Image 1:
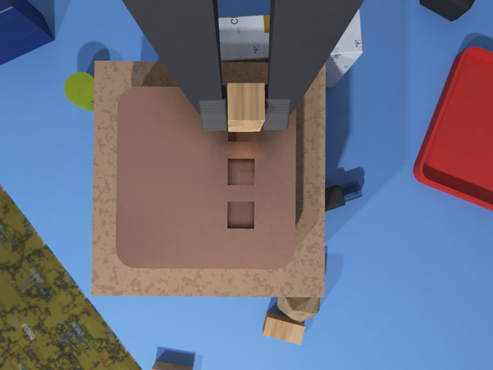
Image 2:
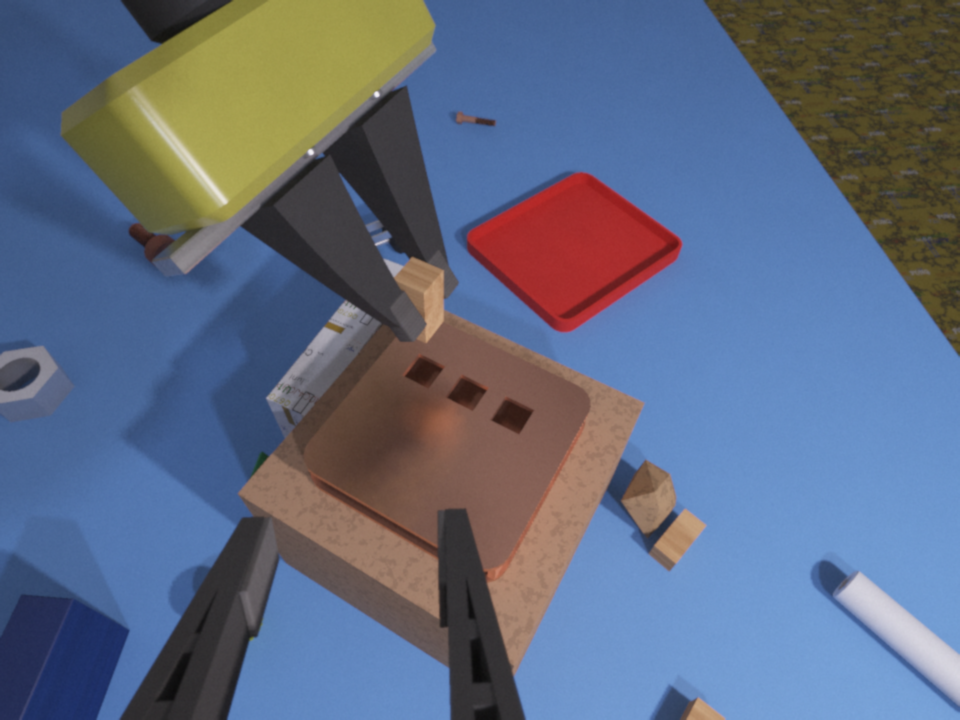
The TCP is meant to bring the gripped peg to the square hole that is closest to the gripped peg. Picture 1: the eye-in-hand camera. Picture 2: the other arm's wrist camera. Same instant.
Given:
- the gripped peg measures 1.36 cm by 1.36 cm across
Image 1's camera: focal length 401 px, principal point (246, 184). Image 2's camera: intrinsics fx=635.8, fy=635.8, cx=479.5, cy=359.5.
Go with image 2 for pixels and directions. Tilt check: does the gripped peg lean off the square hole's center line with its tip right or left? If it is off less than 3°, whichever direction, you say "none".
none
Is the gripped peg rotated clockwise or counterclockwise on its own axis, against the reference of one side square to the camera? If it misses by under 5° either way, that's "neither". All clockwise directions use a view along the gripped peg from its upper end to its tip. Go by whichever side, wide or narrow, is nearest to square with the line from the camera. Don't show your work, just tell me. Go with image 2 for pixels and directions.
clockwise
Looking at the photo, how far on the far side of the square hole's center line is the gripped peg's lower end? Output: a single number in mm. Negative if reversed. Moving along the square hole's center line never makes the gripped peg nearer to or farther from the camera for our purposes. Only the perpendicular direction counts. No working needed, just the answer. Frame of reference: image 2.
1.2
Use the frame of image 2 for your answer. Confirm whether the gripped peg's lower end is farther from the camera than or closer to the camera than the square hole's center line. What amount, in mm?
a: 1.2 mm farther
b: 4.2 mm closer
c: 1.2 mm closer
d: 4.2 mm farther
a
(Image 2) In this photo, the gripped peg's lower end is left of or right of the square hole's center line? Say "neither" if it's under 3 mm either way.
neither
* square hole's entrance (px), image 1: (241, 128)
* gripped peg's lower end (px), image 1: (243, 116)
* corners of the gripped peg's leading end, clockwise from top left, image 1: (227, 100), (259, 100), (259, 131), (228, 131)
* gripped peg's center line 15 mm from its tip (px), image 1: (244, 109)
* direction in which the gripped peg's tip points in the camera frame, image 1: [-0.04, 0.01, 1.00]
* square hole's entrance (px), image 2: (423, 370)
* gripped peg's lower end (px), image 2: (420, 325)
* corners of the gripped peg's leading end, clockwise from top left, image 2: (415, 308), (443, 320), (426, 343), (397, 329)
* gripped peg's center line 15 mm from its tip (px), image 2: (419, 300)
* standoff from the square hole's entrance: 30.4 mm
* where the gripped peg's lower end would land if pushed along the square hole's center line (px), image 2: (424, 368)
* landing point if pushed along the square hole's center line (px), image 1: (243, 127)
